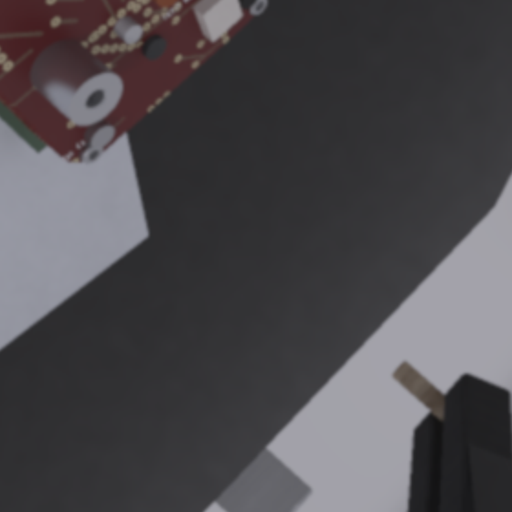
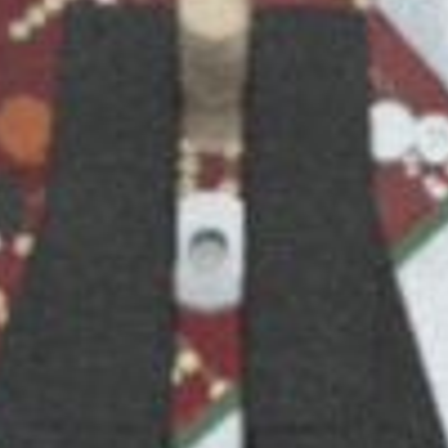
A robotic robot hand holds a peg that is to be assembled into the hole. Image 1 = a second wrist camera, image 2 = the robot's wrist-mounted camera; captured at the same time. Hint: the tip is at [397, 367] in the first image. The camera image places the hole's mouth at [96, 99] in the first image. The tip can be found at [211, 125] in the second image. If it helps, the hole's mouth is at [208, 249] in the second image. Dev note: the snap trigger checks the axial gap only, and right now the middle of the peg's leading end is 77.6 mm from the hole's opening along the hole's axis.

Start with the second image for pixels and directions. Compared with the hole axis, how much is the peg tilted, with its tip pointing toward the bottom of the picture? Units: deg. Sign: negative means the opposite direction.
0
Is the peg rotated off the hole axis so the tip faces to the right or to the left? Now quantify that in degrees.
0°
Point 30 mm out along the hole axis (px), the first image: [211, 202]
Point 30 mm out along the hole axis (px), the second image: [208, 212]
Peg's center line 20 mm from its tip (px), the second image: [212, 71]
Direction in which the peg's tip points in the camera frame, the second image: [-0.01, 0.31, 0.95]
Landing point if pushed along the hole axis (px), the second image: [209, 249]
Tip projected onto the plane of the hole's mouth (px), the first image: [96, 100]
